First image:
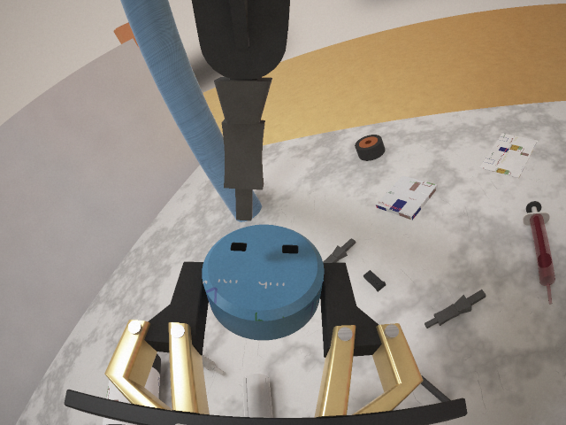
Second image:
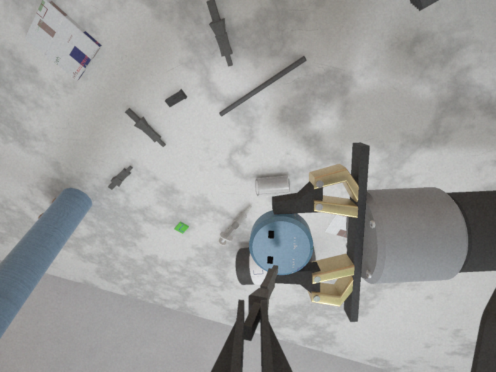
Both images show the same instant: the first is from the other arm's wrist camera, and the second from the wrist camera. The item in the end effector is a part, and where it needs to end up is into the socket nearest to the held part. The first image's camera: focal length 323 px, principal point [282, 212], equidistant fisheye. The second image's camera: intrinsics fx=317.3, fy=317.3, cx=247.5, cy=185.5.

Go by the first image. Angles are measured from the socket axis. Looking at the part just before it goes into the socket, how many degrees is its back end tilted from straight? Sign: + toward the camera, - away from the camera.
-11°
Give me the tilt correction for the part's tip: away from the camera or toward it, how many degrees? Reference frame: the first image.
Away from the camera, 11°
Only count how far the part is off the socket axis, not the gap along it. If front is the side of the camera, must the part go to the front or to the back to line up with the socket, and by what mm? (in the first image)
To the back, 4 mm.
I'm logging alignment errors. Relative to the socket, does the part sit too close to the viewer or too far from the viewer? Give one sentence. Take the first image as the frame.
It sits too close to the viewer.
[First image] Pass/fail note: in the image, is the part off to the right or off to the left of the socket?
Off to the right
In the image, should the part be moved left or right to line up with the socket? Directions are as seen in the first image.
Left
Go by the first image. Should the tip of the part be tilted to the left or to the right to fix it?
The tip should be tilted to the right.
